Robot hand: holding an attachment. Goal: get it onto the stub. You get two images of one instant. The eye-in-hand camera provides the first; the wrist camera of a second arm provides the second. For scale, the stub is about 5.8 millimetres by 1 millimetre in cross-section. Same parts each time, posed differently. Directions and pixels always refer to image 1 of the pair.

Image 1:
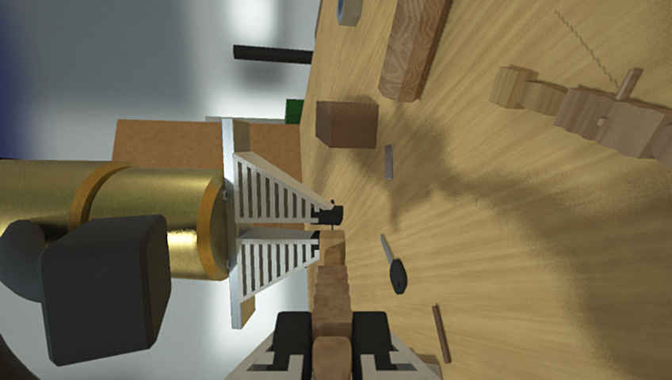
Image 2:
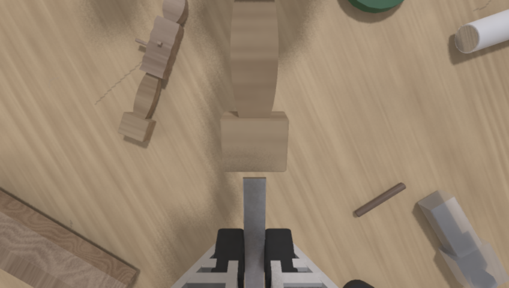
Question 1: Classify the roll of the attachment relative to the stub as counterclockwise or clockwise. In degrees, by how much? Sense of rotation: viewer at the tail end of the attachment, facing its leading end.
0°
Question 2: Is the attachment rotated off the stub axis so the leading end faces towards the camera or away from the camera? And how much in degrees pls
0°
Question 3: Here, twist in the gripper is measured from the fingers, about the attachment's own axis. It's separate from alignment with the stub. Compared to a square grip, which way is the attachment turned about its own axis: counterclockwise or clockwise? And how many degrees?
0°
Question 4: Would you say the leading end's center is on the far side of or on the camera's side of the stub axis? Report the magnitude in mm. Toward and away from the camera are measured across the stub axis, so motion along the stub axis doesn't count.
0.0 mm
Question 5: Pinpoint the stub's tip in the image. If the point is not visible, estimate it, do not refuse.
(332, 244)
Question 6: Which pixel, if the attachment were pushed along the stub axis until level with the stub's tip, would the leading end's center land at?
(332, 244)
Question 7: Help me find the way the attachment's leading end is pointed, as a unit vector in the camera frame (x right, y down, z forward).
[-0.01, -0.14, 0.99]

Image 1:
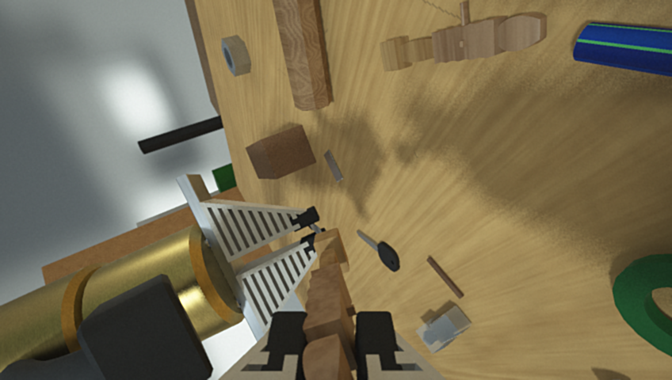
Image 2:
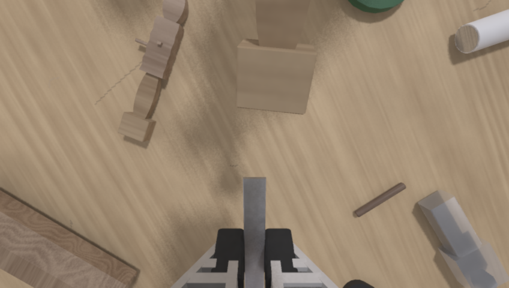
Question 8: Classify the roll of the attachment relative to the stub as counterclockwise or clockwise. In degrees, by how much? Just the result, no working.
Clockwise, 6°
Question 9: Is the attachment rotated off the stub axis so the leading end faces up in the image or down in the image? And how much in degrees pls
Up, 9°
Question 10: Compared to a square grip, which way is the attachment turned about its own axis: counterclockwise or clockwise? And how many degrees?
Counterclockwise, 18°
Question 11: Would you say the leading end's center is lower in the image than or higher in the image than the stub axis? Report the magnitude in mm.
Lower, 3.3 mm
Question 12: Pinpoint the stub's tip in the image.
(321, 233)
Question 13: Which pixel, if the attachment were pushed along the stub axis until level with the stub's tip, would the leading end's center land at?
(324, 240)
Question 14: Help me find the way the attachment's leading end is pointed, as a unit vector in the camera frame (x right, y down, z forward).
[-0.01, -0.14, 0.99]

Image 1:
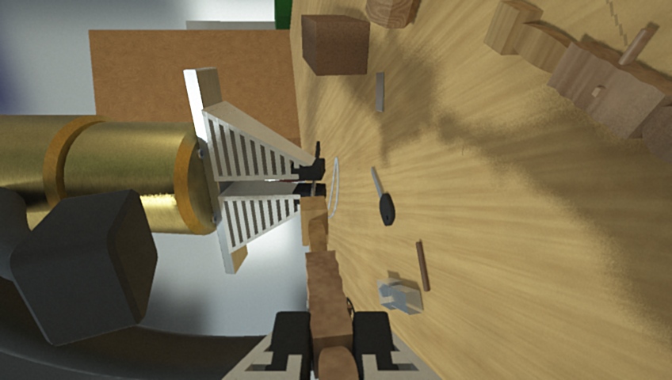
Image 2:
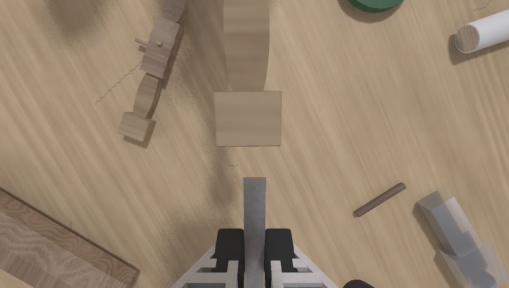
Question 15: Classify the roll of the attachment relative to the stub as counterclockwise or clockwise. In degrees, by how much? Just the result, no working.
Clockwise, 1°
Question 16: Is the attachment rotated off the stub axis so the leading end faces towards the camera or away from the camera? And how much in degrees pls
Away, 2°
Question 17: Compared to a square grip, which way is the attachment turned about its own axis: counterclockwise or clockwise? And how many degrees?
Counterclockwise, 1°
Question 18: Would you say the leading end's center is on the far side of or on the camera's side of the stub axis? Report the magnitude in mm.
Camera's side, 1.4 mm
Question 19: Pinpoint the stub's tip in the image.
(311, 205)
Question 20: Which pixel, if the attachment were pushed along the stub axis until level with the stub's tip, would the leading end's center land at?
(313, 202)
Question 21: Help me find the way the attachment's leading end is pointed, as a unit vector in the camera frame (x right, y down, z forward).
[-0.13, -0.39, 0.91]

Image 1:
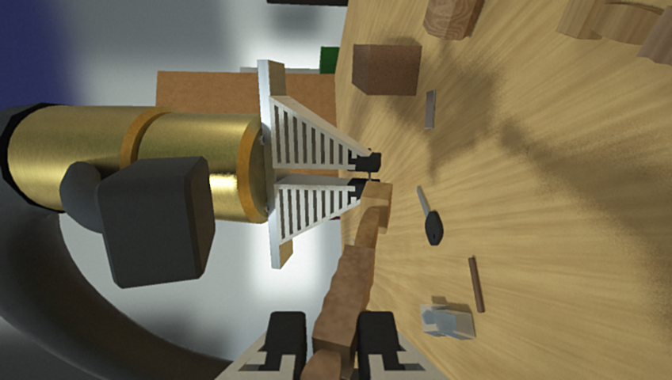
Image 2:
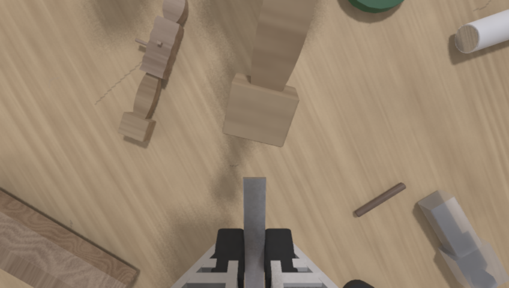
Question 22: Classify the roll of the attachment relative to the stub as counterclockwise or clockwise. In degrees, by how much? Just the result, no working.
Clockwise, 2°
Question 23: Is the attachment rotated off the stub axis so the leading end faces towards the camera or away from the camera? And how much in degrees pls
Towards, 13°
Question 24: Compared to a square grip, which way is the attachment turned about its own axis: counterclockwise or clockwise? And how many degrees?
Counterclockwise, 1°
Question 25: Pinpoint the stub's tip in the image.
(369, 190)
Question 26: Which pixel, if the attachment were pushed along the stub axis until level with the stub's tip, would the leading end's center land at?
(377, 190)
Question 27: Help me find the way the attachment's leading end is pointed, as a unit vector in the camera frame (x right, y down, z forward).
[0.27, -0.50, 0.83]

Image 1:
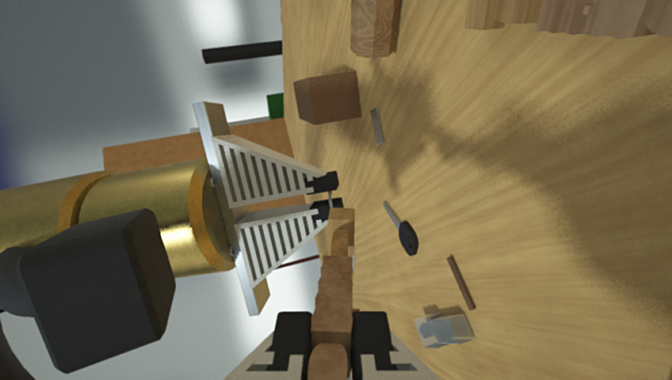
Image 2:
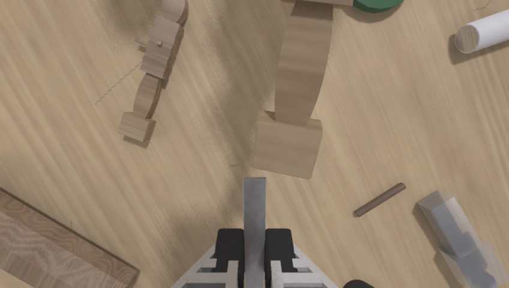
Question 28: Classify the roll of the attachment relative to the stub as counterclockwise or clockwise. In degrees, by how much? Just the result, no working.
Clockwise, 11°
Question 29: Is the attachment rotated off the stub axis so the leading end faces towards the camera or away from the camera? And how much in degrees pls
Towards, 7°
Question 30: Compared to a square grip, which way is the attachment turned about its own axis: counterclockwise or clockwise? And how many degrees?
0°
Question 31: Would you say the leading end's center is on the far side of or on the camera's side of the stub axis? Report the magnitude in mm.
Far side, 7.1 mm
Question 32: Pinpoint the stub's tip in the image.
(331, 207)
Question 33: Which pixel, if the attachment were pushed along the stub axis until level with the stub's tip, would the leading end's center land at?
(341, 222)
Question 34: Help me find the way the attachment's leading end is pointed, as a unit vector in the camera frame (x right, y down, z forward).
[0.05, -0.31, 0.95]
